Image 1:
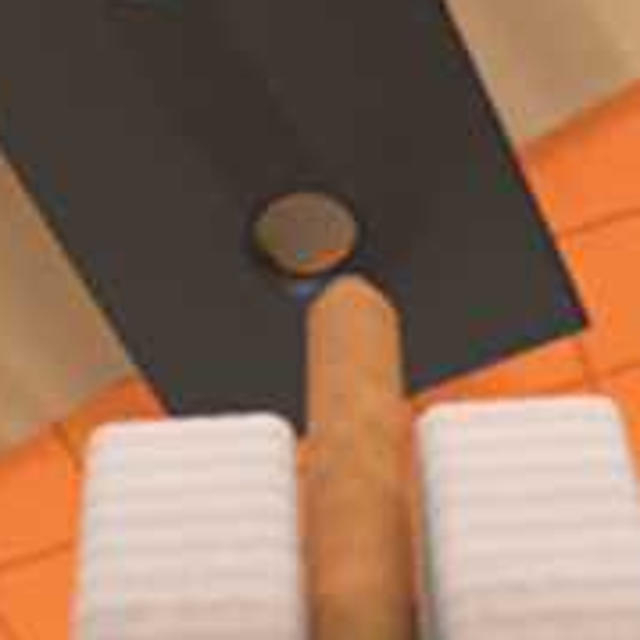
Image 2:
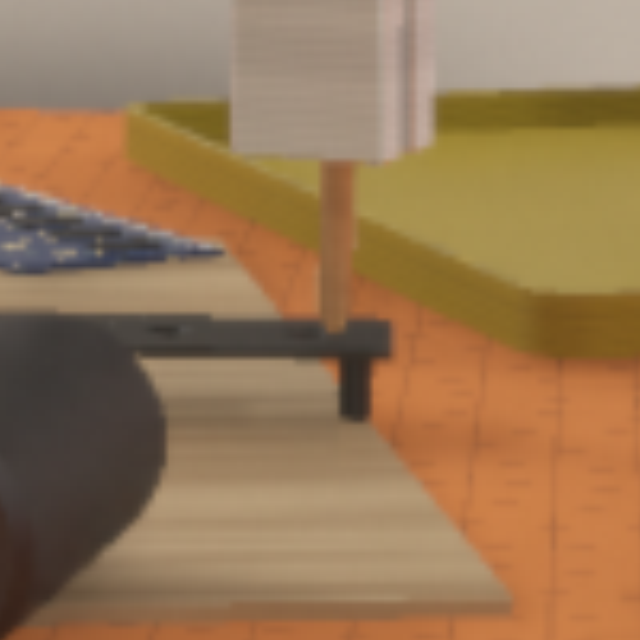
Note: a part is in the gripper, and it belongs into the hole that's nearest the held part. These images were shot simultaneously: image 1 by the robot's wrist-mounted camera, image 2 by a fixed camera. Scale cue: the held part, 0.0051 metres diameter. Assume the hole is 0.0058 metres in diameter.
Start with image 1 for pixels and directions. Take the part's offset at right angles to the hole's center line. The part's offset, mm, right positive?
2.3 mm
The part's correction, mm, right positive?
-2.3 mm
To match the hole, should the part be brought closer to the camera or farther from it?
Closer
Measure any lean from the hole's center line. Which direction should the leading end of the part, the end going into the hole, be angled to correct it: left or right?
left
